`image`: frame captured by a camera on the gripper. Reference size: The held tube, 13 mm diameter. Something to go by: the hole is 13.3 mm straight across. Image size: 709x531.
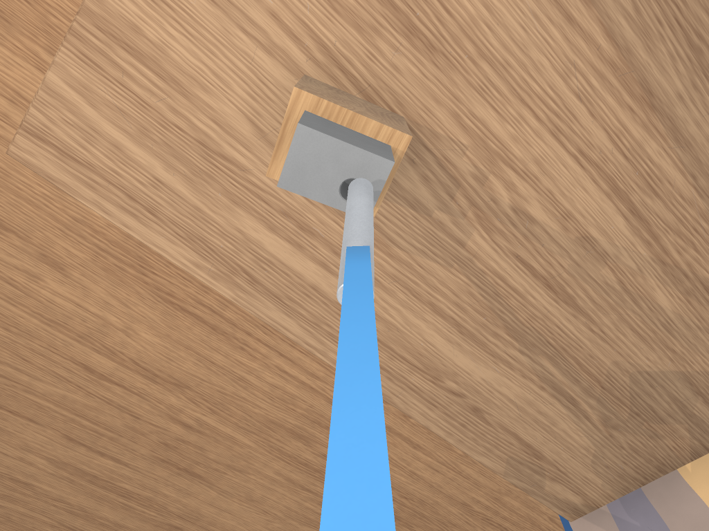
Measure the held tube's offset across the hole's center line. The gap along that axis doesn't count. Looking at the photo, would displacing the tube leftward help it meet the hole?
Yes

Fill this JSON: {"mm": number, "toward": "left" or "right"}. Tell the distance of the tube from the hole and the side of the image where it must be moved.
{"mm": 4.5, "toward": "left"}

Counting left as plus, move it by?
4.5 mm

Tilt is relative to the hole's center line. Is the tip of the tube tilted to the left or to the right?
The tip is tilted to the right.

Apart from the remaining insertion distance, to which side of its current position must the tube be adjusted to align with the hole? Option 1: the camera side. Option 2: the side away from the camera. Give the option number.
2

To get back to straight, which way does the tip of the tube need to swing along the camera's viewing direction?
Away from the camera

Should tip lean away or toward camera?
away
